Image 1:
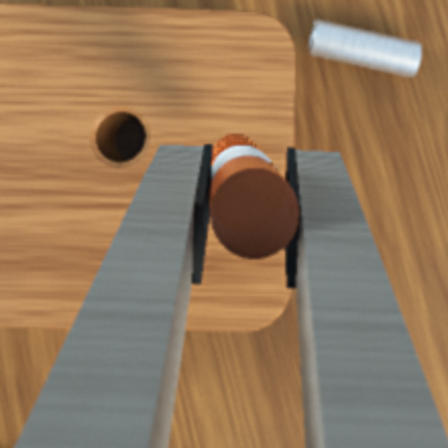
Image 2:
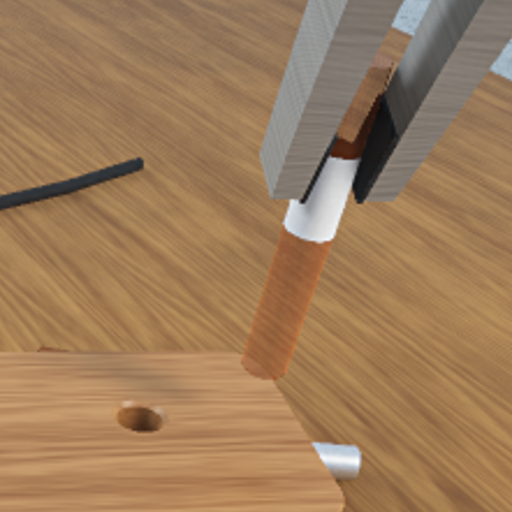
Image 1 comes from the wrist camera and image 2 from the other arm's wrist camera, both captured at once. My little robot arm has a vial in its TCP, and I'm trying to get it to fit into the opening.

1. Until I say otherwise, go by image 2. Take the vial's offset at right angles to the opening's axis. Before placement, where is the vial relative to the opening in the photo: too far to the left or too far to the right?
It's too far to the right.
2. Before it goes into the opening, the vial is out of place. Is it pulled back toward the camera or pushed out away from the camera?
Pushed out
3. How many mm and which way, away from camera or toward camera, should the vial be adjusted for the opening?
7 mm toward the camera.
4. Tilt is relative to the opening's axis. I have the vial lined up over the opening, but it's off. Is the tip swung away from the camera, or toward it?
Away from the camera.
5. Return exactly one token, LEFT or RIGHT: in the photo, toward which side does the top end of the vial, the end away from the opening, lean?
RIGHT
